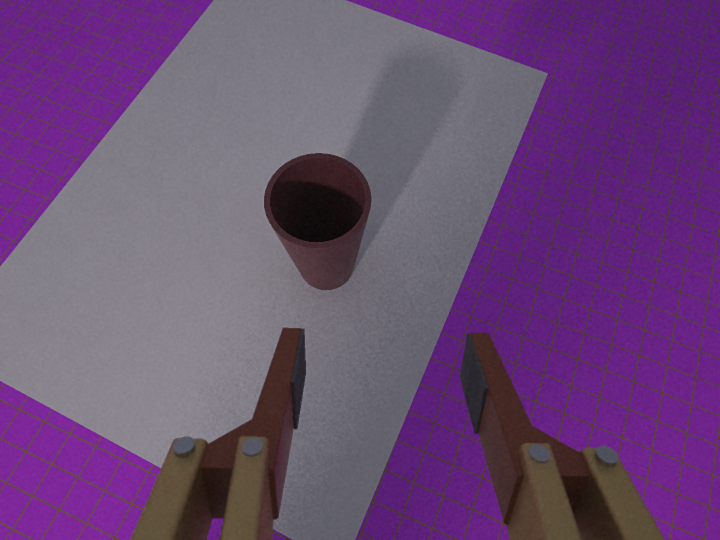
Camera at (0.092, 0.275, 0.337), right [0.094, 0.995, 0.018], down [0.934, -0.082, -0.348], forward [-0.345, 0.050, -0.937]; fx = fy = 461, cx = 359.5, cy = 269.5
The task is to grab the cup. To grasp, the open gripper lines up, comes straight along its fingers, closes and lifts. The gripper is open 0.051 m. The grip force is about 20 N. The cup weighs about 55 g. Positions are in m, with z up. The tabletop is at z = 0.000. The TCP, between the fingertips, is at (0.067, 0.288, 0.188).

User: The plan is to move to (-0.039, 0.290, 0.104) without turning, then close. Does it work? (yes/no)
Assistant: yes

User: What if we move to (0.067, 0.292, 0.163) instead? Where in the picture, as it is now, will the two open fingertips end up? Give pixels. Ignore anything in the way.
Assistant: (322, 362) and (458, 365)

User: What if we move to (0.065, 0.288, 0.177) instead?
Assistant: (308, 352) and (455, 356)

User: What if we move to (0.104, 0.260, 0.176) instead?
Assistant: (228, 483) and (390, 487)

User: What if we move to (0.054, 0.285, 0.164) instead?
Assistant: (301, 331) and (435, 334)
